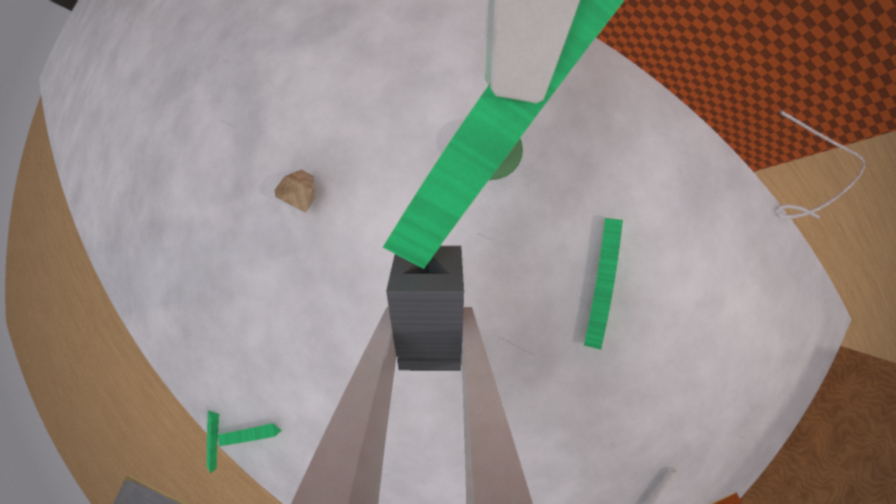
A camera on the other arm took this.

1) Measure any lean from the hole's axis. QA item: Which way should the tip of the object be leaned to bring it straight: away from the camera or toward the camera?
The tip should be leaned 5° toward the camera.
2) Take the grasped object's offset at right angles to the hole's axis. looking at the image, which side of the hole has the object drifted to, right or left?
left
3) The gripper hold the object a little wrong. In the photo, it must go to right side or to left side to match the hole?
Right side
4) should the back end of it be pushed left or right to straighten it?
left
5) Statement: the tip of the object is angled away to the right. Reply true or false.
false
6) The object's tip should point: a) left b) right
b
